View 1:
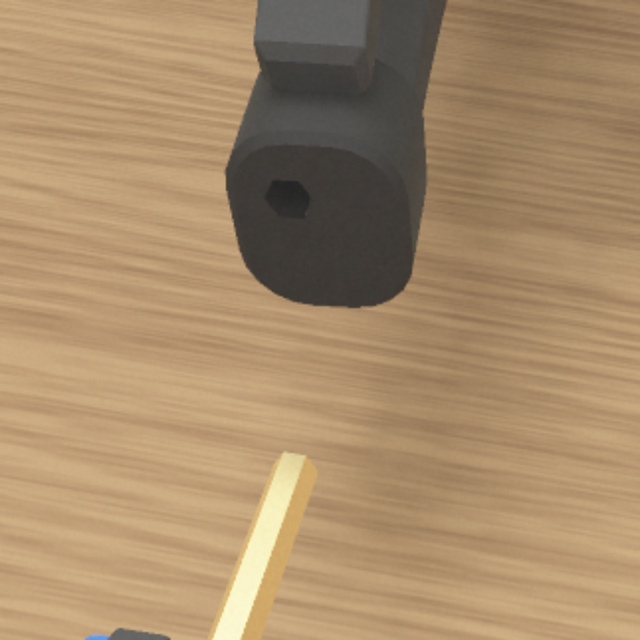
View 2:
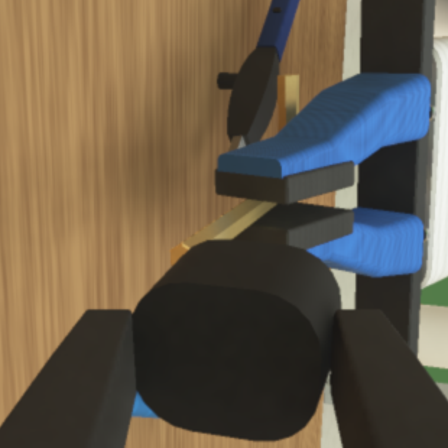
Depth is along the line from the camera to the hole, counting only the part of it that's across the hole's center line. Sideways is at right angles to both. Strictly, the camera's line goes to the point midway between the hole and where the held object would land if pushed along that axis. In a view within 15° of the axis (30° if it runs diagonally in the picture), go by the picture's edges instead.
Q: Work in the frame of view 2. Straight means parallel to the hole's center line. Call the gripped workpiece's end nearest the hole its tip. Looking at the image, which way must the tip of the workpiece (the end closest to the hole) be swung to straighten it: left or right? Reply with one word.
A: right
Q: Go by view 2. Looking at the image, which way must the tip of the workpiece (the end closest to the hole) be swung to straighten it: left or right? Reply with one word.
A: right
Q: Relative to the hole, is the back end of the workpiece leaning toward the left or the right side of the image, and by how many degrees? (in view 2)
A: Toward the right side, 4.7 degrees
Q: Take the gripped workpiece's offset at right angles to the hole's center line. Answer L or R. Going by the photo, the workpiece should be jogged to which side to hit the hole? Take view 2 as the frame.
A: R
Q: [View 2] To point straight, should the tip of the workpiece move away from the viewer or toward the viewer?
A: away
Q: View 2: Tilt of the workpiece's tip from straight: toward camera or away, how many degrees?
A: Toward, 2.5°
